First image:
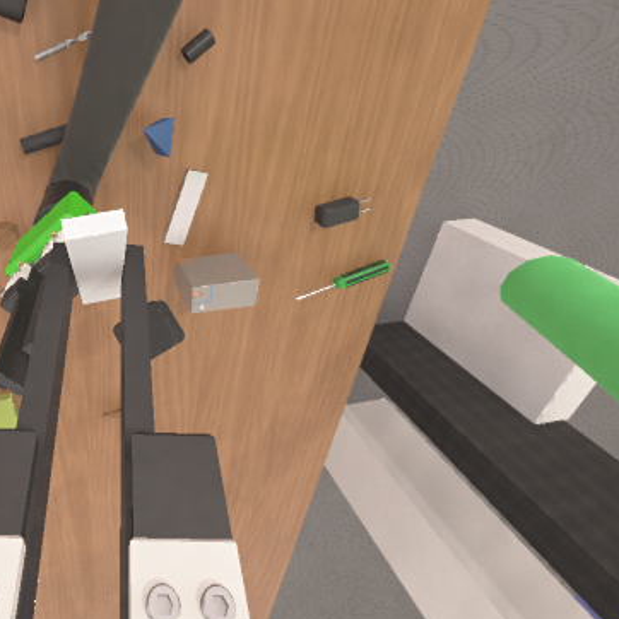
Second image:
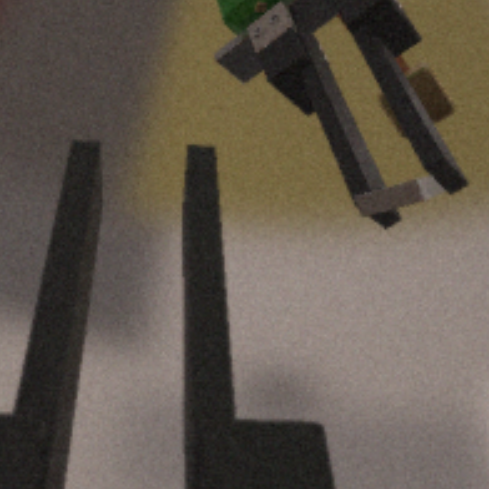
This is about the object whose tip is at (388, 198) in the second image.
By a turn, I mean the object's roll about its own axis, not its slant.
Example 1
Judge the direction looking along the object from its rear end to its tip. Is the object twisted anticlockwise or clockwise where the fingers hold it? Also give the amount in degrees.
Anticlockwise, 13 deg
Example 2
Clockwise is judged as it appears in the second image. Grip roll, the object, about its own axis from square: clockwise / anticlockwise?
Clockwise
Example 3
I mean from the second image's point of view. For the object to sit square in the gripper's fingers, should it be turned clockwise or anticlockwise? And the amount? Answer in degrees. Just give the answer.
Anticlockwise, 13 deg
